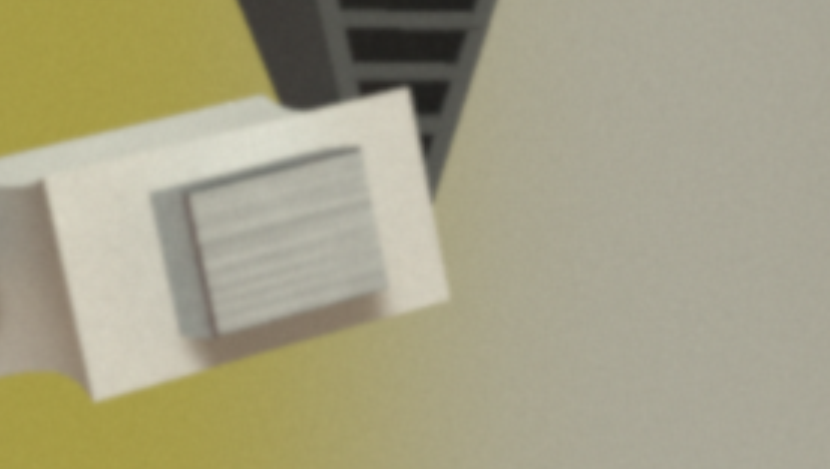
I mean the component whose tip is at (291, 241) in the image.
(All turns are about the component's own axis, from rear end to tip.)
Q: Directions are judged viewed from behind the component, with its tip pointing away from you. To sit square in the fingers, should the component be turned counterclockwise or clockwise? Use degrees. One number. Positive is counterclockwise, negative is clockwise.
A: 12.3

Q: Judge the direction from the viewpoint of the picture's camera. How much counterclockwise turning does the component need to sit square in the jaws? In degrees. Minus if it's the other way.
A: -12.3

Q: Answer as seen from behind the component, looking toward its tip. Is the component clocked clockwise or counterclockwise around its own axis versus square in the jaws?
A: Clockwise
